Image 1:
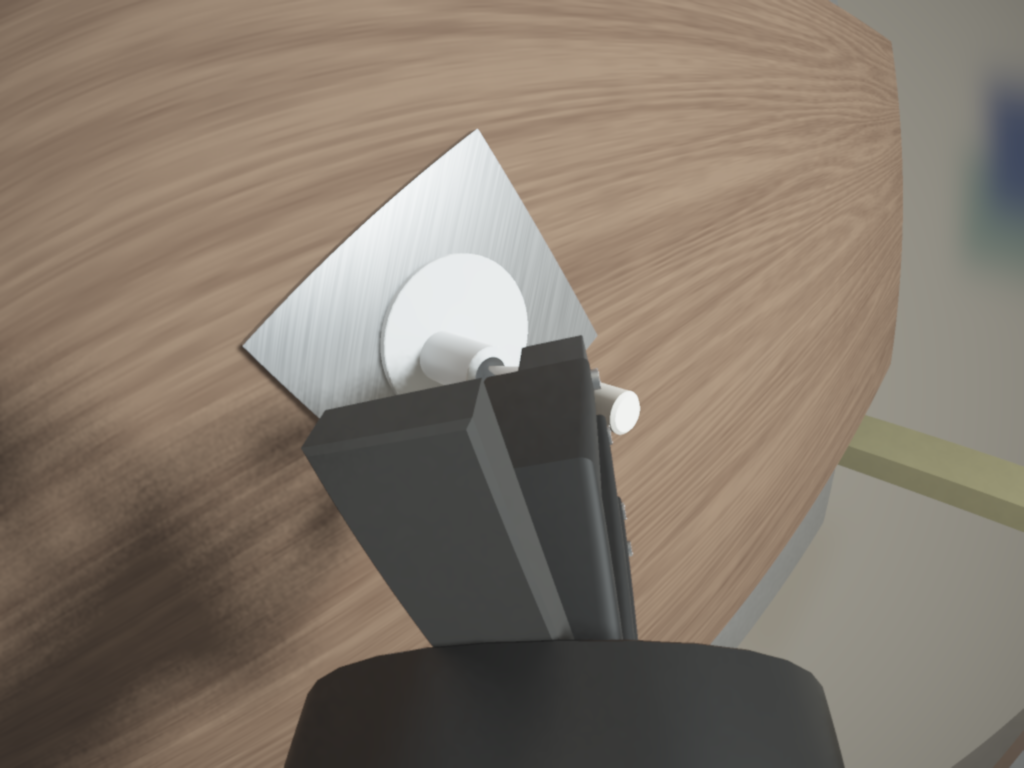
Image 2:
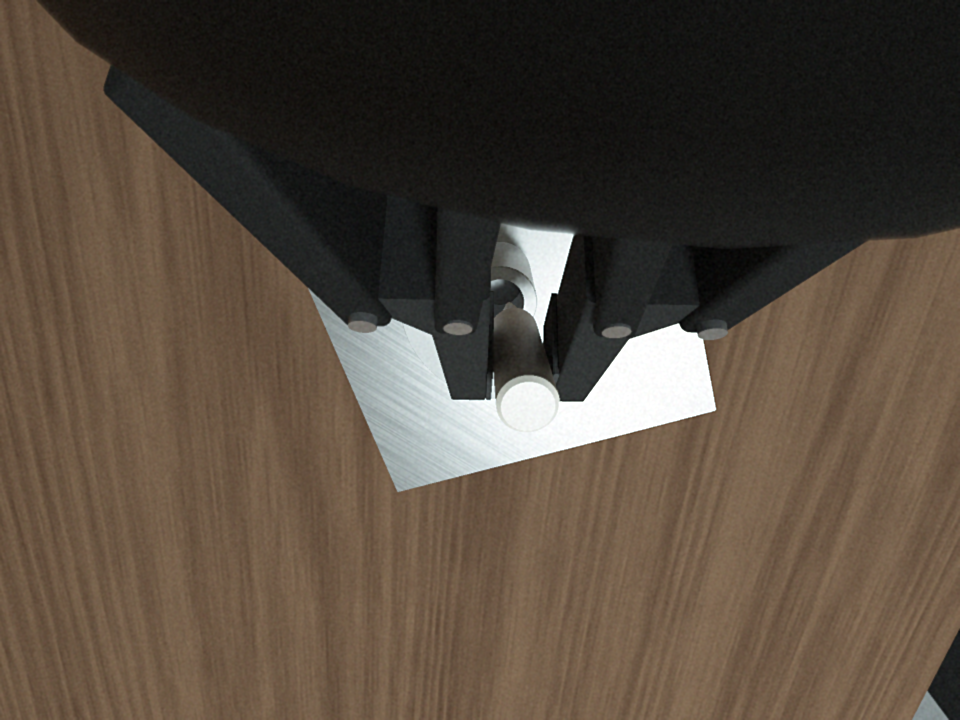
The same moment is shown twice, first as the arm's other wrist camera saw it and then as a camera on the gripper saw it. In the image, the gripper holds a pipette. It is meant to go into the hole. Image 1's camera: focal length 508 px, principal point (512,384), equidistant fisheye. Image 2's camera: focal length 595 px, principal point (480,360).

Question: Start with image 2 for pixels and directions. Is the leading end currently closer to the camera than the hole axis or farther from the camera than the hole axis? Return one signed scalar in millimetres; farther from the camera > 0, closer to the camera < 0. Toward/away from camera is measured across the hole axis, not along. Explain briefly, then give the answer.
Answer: Image 2: leading end at (509,305), hole at (500,302)
Image 1: leading end at (490,368), hole at (491,375)
Let g be the gap along the axis, d the offset away from image 2's camera, and s the offset to the right in image 2
s ≈ 2.6 mm
In image 2 it looks 0.8 mm out along the axis: 0.29 g + 0.96 d - 0.02 s = 0.8
In image 1 it looks -1.0 mm out along the axis: 0.64 g + 0.48 d - 0.6 s = -1.0
Solving: g = 0.3 mm, d = 0.8 mm
Answer: 0.8
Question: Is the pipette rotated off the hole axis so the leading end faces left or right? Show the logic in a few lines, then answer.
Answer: Leading end at (509,305)
50 mm back along its center line: (522,375)
If it were straight, that would be at (514,375)
The difference has a component of 7.9 px right
At about 4.69 px/mm, that's 7.9 / 4.69 = 1.7 mm
Its back end leans asin(1.7 / 50) = 2° that way, so its leading end points left
Answer: left
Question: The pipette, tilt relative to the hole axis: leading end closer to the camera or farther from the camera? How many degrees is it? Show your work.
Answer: If it were straight, the pipette would be seen about 17° from end-on
It's seen about 18° from end-on
Its back end leans 18 - 17 = 1° farther from the camera, so its leading end points closer to the camera
Answer: 1° closer
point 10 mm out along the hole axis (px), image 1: (507,381)
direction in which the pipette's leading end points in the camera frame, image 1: [-0.61, -0.22, 0.76]
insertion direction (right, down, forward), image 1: [-0.62, -0.25, 0.74]
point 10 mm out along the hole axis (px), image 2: (500,313)
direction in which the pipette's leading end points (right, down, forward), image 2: [-0.01, -0.38, 0.92]
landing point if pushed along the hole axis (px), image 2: (509,305)
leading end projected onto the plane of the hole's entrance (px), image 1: (490,368)
